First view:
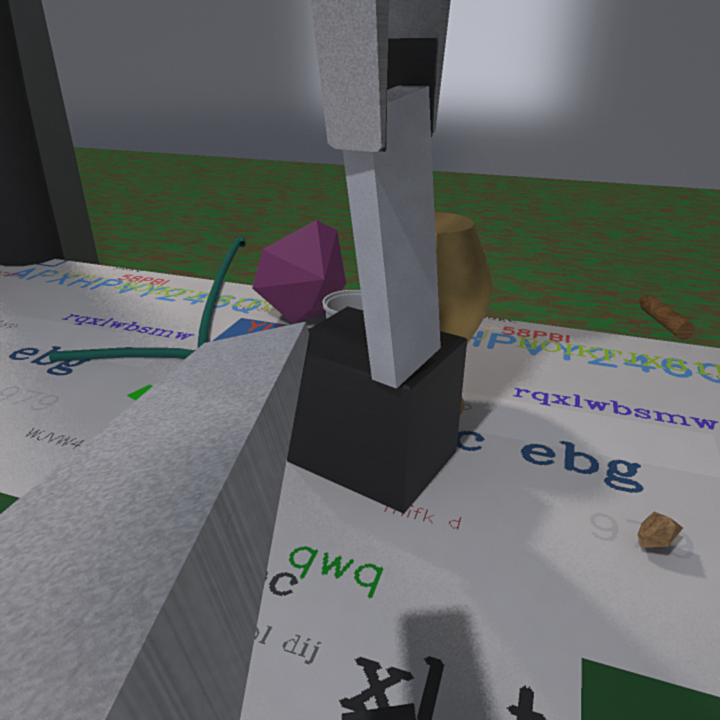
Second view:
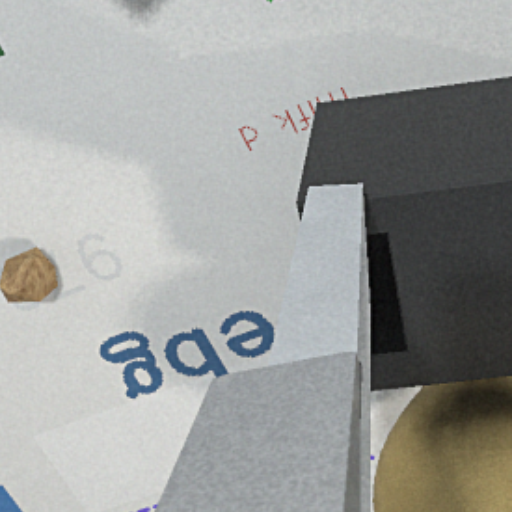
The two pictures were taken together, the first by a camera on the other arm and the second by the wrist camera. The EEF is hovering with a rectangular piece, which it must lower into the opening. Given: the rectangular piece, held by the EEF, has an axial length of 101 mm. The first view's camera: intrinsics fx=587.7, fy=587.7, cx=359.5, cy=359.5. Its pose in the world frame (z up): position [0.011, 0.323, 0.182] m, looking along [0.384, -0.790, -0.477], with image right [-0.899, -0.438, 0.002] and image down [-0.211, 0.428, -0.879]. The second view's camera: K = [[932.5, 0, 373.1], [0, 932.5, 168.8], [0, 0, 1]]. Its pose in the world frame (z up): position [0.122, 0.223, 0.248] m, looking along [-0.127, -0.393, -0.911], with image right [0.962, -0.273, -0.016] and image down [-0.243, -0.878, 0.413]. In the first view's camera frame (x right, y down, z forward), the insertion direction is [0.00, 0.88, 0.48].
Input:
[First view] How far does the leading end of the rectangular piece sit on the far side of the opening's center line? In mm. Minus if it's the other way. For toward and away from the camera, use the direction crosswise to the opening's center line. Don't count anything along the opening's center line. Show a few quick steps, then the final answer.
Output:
The first view: tip at [407, 363], opening at [414, 353]
The second view: tip at [340, 253], opening at [370, 298]
Let g be the gap along the axis, d the offset away from the first view's camera, and s the offset to the right in the first view
s ≈ -2.6 mm
In the first view it looks -4.2 mm out along the axis: 0.89 g + 0.46 d = -4.2
In the second view it looks -7.1 mm across the axis (right is positive): 0.62 d - 0.79 s = -7.1
Solving: g = 2.9 mm, d = -14.8 mm
Answer: -14.8
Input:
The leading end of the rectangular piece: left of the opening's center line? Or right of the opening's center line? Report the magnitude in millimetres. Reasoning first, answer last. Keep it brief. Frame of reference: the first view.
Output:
Tip at [407, 363], opening at [414, 353]
Gap along the axis ≈ 3.1 mm
Pushed straight in, it lands at [406, 369]
Its miss has a component of 6.3 px left
Scale that way ≈ 2.4 px/mm
Offset = 6.3 / 2.4 = 2.6 mm
Answer: 2.6 mm left
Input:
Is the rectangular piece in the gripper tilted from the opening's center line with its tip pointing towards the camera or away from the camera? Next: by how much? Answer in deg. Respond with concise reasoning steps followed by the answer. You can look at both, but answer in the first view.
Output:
If it were straight, the rectangular piece would be seen about 61° from end-on
It's seen about 55° from end-on
Its rear end leans 61 - 55 = 6° towards the camera, so its tip points away from the camera
Answer: 6 degrees away
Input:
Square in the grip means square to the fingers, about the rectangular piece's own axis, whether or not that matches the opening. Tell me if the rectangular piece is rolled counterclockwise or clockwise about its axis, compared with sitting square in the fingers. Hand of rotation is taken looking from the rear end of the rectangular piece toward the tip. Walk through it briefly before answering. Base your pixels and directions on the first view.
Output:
Across its tip, its midline runs from [395, 359] to [419, 367]
Square in the fingers, that would run from [394, 360] to [420, 365]
So it's rolled about 10° clockwise
Answer: Clockwise
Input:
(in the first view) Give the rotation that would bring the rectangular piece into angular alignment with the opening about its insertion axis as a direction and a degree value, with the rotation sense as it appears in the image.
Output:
anticlockwise 5 deg
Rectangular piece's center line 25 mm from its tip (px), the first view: [402, 309]
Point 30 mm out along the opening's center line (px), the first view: [417, 287]
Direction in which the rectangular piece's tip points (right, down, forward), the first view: [0.11, 0.82, 0.56]
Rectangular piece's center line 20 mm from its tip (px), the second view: [337, 288]
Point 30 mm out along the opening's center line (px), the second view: [368, 378]
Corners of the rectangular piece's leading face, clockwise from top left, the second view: [308, 186], [362, 183], [370, 317], [319, 320]
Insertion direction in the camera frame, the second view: [0.02, -0.41, 0.91]
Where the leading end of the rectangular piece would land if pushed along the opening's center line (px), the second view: [341, 246]
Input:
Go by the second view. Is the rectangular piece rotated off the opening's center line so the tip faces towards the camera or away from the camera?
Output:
Away
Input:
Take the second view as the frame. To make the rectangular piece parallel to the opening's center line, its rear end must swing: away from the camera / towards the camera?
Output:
Away
